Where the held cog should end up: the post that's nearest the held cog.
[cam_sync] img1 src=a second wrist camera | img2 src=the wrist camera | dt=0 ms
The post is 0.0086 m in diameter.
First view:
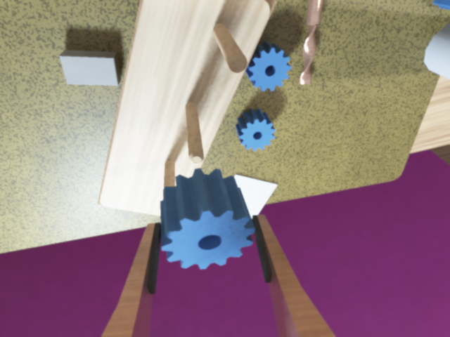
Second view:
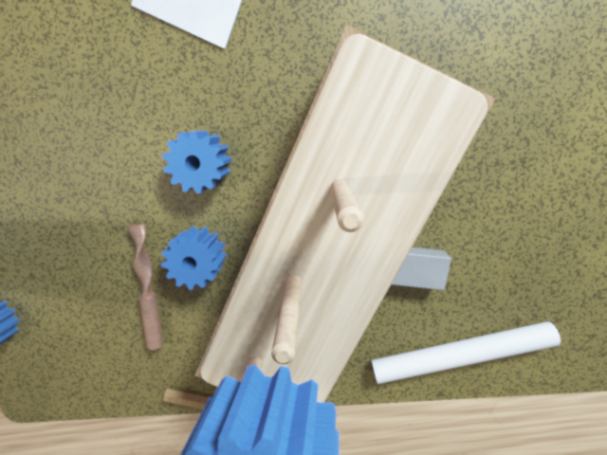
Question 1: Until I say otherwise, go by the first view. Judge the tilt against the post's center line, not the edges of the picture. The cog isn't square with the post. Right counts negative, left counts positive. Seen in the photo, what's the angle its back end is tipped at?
-4°
